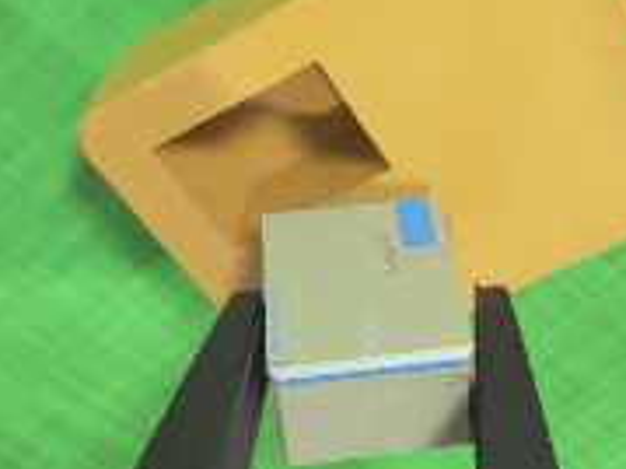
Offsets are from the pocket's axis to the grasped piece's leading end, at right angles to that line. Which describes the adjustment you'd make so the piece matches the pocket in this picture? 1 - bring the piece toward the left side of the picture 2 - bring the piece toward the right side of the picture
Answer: 1
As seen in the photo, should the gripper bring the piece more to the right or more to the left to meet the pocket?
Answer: It should bring it more to the left.
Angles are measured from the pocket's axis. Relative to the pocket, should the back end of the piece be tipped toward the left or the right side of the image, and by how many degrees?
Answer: Toward the left side, 8 degrees
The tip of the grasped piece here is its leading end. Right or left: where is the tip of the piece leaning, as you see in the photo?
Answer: left
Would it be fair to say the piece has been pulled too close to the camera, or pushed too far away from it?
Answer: pushed
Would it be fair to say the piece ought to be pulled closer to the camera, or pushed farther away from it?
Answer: pulled
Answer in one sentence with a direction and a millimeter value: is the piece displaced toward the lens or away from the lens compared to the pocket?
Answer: It is displaced 10.1 mm away from the lens.
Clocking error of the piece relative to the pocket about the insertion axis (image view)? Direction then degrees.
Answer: CW 28 deg
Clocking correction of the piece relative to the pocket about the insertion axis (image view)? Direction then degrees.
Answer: CCW 28 deg
